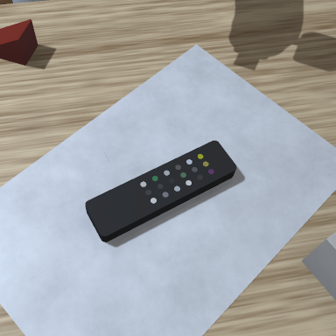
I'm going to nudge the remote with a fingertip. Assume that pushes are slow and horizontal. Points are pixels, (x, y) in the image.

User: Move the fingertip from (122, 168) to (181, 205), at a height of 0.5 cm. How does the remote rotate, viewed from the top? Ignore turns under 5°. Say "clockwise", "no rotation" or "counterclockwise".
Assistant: counterclockwise
